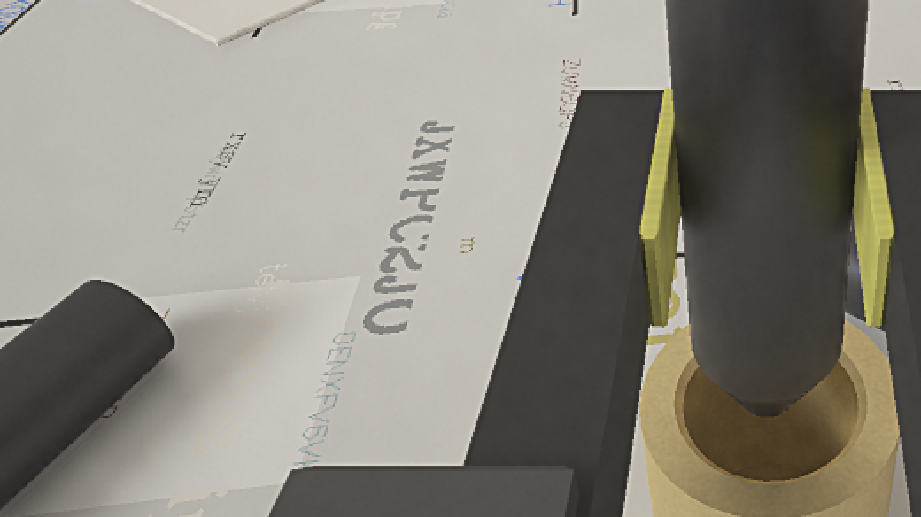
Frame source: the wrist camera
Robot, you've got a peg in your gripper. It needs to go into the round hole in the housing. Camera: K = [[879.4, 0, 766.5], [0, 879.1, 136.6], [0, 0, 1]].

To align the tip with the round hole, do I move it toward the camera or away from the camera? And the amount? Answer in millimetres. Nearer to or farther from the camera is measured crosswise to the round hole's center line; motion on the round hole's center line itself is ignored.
away, 0.3 mm
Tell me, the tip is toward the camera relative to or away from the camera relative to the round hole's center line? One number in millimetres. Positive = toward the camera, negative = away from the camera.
0.3
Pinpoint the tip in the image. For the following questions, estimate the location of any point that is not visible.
(766, 393)
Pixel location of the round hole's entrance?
(770, 396)
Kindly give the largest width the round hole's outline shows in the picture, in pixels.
176 px
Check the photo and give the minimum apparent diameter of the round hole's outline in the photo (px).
145 px
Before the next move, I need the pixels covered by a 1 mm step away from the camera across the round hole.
5.4
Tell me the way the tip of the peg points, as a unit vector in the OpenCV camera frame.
[0.00, 0.81, 0.59]
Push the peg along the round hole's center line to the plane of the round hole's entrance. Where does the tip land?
(766, 398)
